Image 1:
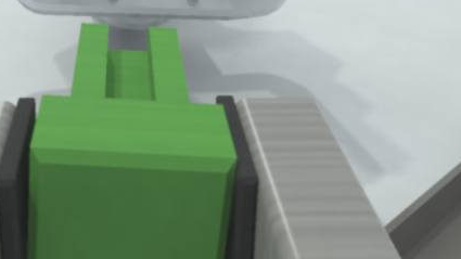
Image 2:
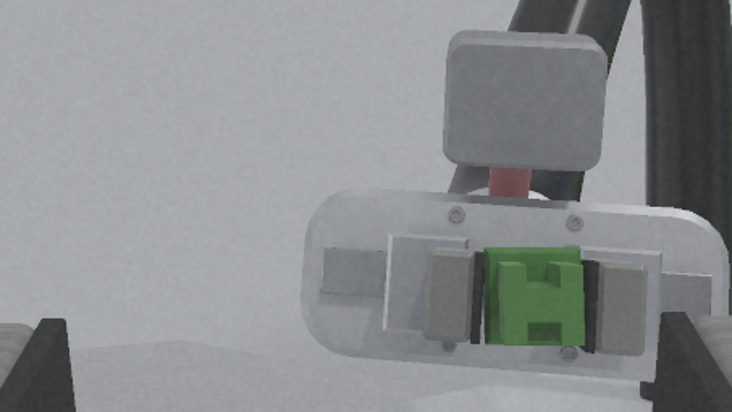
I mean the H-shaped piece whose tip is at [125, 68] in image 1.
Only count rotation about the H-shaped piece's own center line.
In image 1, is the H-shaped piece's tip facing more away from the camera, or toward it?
Away
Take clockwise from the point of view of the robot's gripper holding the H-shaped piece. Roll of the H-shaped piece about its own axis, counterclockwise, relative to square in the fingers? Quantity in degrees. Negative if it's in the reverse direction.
-4
